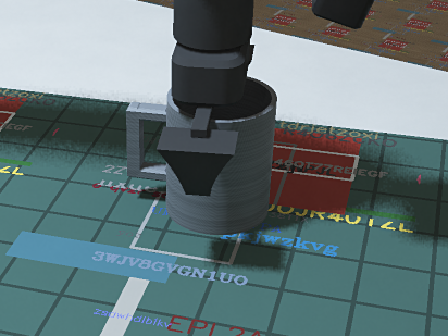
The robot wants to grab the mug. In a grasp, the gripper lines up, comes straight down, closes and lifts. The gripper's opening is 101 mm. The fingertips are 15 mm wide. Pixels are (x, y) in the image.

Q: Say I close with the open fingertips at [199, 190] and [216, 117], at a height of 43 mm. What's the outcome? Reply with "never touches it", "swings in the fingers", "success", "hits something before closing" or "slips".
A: success
